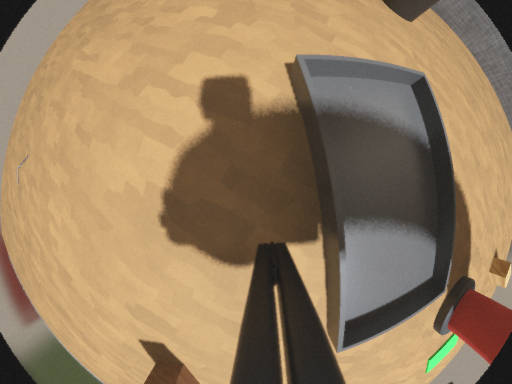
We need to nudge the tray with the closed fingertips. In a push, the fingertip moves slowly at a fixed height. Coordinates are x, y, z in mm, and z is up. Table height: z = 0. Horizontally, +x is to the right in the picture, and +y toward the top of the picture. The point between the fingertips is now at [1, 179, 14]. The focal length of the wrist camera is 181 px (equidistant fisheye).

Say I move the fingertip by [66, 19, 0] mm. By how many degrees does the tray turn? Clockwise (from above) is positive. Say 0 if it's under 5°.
0
